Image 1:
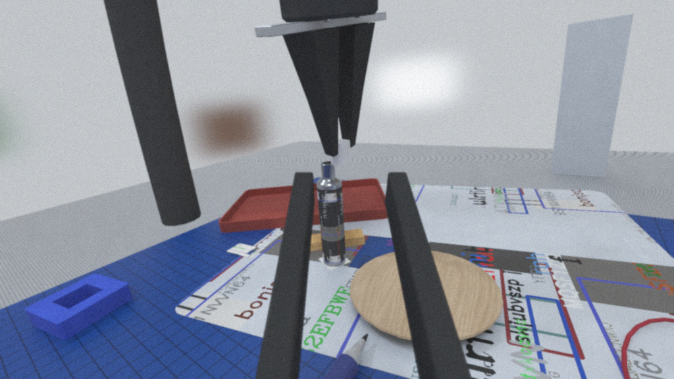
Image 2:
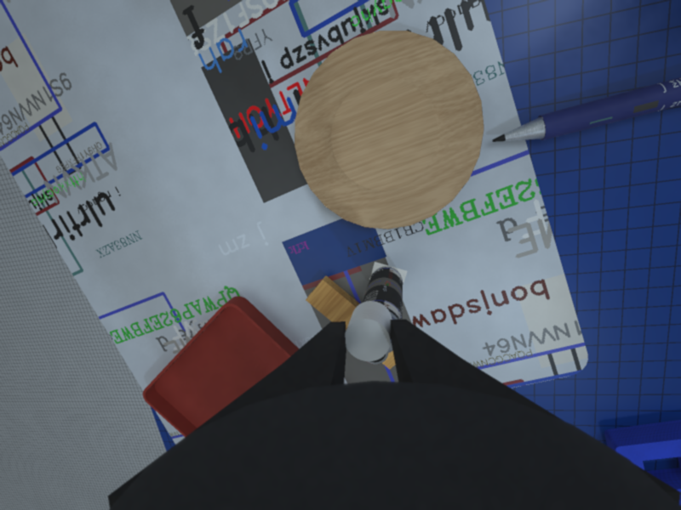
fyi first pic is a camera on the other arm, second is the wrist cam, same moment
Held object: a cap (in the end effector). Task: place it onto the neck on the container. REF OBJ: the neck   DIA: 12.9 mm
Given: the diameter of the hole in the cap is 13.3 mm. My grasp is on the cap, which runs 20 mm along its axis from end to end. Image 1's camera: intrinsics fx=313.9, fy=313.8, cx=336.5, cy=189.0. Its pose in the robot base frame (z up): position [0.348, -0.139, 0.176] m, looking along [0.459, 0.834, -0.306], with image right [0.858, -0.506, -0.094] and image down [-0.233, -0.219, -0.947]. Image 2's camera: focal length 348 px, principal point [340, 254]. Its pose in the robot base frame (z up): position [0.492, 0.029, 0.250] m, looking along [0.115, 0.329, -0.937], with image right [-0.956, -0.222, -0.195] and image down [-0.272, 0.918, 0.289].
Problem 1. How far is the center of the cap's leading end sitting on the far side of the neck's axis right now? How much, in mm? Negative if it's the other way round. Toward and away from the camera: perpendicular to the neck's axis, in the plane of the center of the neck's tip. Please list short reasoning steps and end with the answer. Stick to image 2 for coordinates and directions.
Image 2: leading end at [371, 319], neck at [374, 351]
Image 1: leading end at [341, 163], neck at [327, 162]
Let g be the gap along the axis, d the offset away from image 2's camera, and s the offset to the right in image 2
s ≈ -3.9 mm
In image 2 it looks -13.3 mm out along the axis: 0.48 g + 0.88 d + 0.02 s = -13.3
In image 1 it looks -1.3 mm out along the axis: 0.96 g + 0.24 d - 0.15 s = -1.3
Solving: g = 2.1 mm, d = -16.2 mm
Final answer: -16.2
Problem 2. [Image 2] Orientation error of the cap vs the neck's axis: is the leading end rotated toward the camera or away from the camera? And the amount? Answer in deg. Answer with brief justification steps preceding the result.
If it were straight, the cap would be seen about 24° from end-on
It's seen about 23° from end-on
Its back end leans 24 - 23 = 1° toward the camera, so its leading end points away from the camera
Final answer: away, 1 deg
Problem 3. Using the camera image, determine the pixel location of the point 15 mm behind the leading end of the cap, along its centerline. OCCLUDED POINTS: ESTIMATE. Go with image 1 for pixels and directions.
[340, 147]
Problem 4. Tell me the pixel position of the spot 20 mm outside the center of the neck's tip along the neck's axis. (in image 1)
[326, 142]
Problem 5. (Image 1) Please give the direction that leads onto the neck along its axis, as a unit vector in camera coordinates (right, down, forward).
[0.06, 0.93, 0.37]
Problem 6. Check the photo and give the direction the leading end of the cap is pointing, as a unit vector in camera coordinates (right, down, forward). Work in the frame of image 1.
[0.05, 0.93, 0.37]
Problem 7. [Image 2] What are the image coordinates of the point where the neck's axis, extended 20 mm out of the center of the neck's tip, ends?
[370, 376]
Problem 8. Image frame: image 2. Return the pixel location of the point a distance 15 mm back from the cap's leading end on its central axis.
[368, 334]
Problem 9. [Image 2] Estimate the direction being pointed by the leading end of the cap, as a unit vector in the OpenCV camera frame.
[0.18, -0.21, 0.96]
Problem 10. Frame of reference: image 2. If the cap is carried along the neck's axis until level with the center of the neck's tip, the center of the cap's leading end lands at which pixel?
[372, 317]
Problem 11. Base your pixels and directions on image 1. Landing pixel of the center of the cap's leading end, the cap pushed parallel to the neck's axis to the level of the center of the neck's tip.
[341, 165]
